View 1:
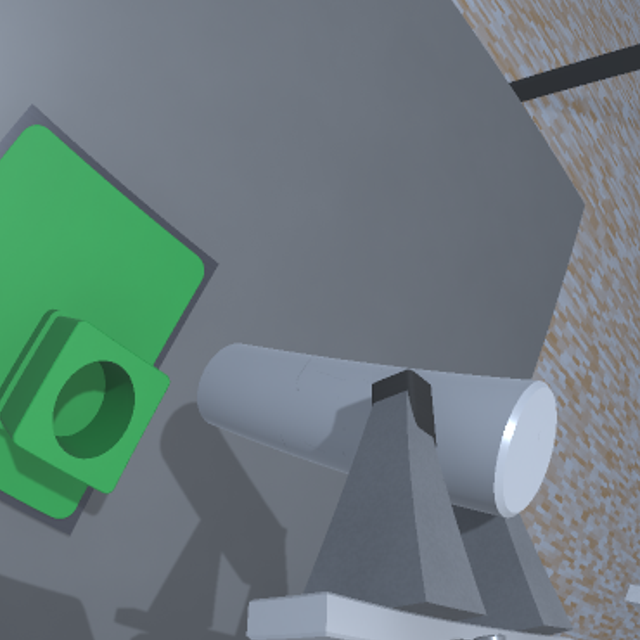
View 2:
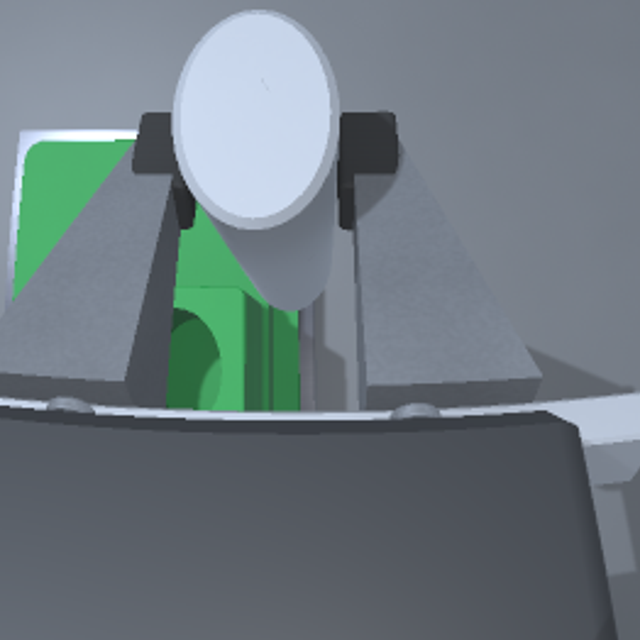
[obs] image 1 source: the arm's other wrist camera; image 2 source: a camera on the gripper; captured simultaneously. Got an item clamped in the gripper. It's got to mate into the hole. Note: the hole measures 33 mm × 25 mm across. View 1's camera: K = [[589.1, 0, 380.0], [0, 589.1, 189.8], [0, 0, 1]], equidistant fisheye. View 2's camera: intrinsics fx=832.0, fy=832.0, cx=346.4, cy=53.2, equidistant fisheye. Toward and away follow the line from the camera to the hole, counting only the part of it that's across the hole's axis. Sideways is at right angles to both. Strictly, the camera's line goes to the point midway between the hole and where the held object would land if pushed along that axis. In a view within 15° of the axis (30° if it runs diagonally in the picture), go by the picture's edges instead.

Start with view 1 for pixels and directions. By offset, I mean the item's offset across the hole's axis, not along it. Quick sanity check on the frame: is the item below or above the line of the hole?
Above
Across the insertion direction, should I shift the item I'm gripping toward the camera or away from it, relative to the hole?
I should shift it toward the camera.
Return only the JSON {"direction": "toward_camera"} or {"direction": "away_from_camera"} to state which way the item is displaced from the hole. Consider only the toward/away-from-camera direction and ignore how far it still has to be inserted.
{"direction": "away_from_camera"}
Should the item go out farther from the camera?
No
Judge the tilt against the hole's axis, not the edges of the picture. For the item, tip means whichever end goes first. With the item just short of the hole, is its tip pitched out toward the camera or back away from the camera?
Out toward the camera
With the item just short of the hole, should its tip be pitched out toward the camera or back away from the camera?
Back away from the camera
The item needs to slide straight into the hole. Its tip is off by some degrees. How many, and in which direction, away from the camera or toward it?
3 degrees, toward the camera.
